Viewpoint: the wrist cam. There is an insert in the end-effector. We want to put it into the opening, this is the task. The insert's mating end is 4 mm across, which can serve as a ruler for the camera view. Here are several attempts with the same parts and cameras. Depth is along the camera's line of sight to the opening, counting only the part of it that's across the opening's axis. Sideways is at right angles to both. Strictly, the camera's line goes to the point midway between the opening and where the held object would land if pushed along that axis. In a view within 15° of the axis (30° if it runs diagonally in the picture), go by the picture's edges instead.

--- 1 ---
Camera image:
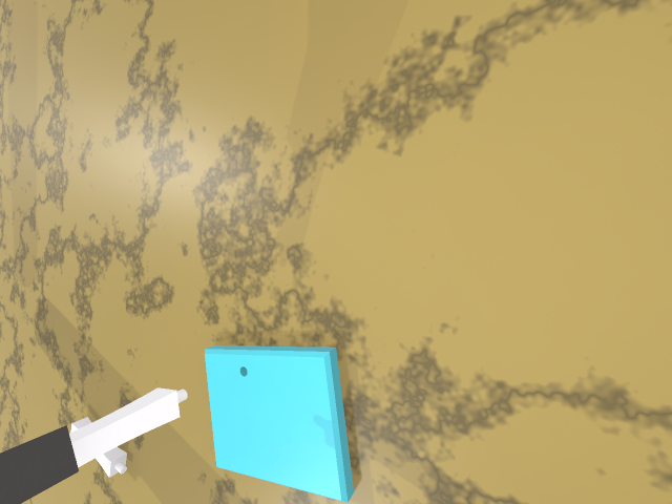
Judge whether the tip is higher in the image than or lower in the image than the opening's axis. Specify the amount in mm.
2.6 mm higher

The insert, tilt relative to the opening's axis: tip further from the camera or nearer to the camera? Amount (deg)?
1 deg nearer

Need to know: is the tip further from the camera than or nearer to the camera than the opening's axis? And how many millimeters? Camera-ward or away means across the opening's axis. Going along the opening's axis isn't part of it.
0.6 mm further

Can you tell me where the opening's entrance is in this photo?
(243, 371)

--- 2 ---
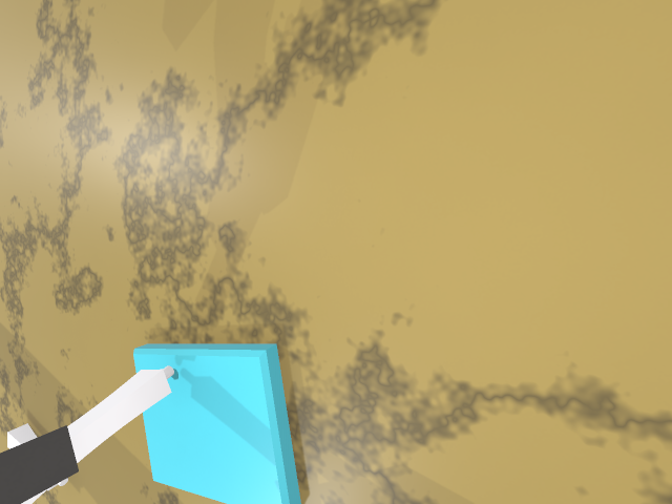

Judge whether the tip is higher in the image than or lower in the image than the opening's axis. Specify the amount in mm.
2.1 mm higher

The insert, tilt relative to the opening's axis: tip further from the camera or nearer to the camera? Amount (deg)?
1 deg further

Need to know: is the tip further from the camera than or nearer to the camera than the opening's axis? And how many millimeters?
2.6 mm nearer

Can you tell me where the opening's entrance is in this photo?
(174, 374)

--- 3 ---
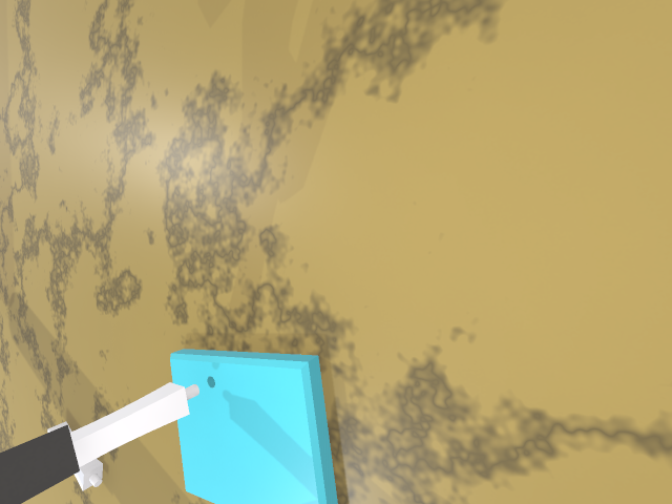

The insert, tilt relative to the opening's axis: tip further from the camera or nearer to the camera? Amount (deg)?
9 deg nearer

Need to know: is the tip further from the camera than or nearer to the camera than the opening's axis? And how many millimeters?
0.0 mm

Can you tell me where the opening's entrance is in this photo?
(210, 382)

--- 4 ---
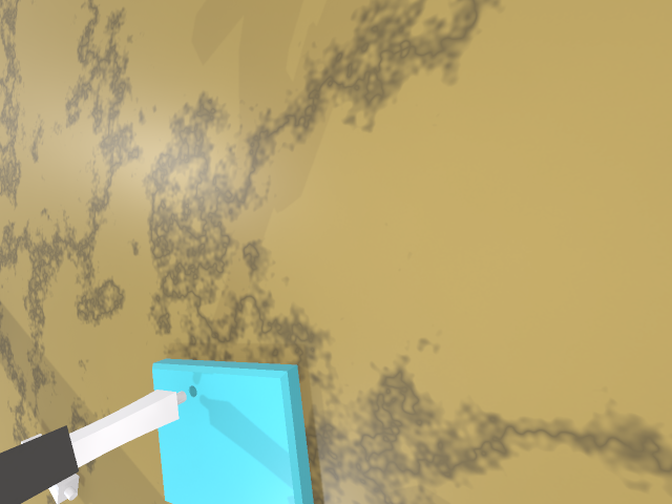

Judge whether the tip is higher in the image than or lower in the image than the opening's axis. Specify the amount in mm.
0.0 mm

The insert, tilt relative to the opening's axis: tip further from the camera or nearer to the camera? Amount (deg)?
0 deg

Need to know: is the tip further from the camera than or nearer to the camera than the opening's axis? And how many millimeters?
0.0 mm

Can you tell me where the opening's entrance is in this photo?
(192, 391)
